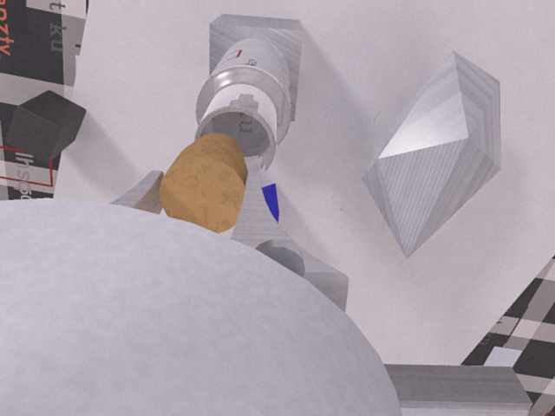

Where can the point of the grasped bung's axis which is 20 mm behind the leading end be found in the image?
(206, 189)
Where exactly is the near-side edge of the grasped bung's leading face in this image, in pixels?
(224, 134)
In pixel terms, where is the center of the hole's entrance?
(234, 146)
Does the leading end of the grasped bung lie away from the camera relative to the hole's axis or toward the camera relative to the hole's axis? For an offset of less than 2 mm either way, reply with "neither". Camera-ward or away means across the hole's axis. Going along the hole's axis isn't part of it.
away
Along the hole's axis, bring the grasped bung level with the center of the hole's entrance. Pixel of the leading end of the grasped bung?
(217, 156)
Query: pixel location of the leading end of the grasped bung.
(217, 157)
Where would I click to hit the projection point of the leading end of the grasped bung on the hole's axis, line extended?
(234, 147)
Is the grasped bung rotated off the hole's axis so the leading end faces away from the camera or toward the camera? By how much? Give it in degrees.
0.0 degrees
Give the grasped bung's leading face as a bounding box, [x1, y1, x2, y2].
[191, 132, 243, 181]
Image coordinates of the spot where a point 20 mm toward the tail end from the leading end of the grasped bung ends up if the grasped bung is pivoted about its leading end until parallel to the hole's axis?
(206, 189)
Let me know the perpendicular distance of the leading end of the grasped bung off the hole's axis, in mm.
6 mm
